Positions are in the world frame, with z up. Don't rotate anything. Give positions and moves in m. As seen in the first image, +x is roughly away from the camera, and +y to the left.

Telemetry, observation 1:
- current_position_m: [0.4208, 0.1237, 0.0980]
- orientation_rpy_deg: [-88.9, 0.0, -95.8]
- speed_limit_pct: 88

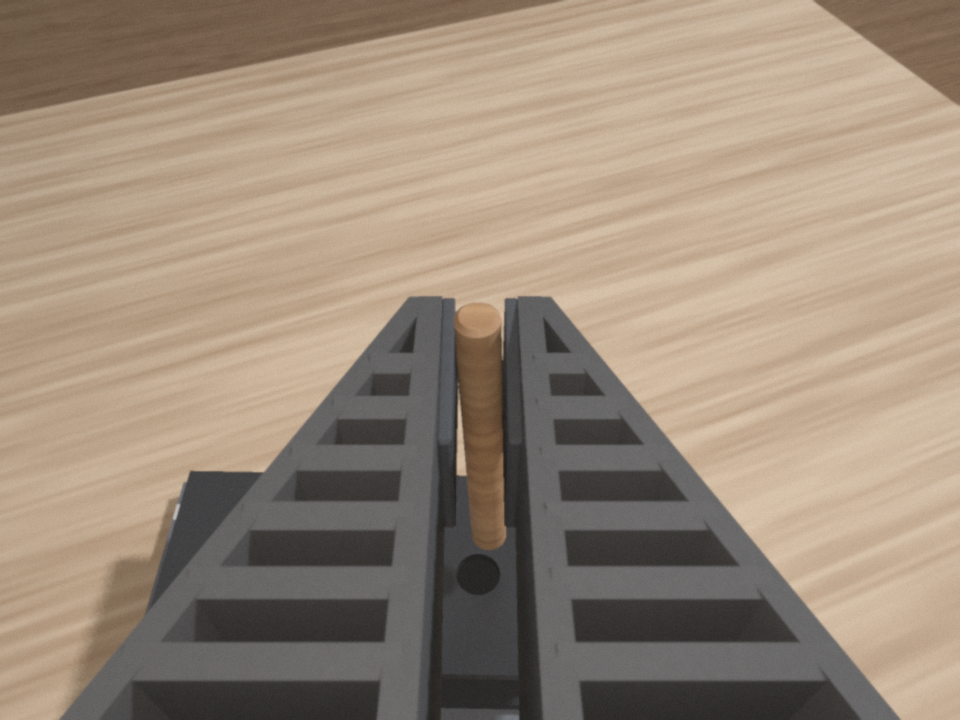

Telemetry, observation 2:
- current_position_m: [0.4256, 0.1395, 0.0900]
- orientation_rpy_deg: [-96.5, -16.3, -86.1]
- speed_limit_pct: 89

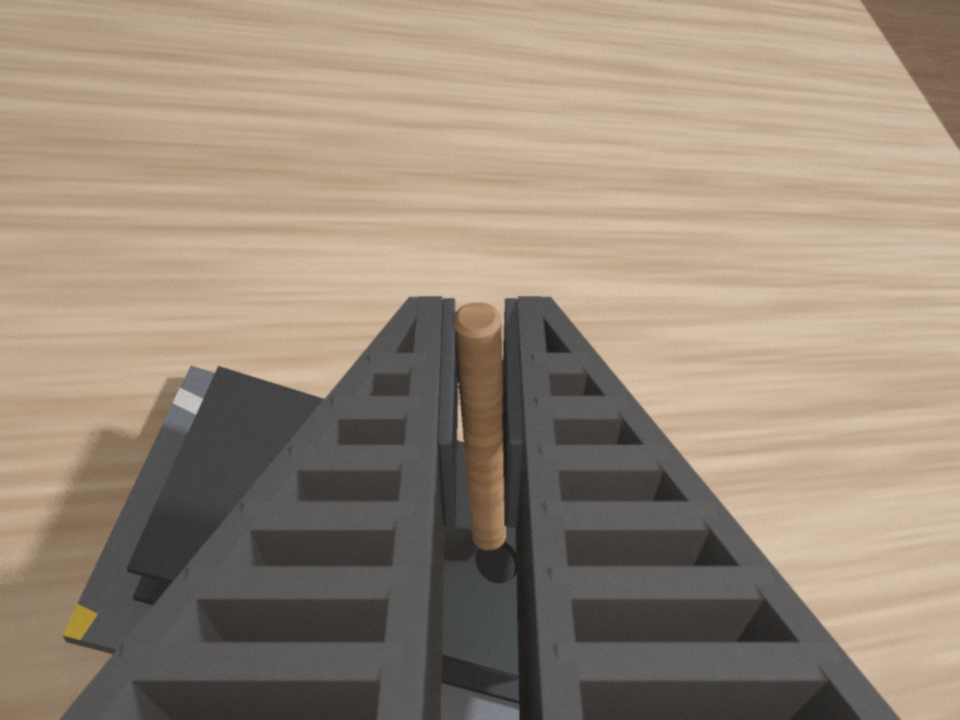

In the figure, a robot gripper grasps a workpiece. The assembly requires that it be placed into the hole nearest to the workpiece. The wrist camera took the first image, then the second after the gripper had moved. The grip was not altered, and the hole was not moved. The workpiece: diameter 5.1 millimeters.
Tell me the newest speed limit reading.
89%
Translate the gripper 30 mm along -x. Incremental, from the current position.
[-0.0300, 0.0000, 0.0000]
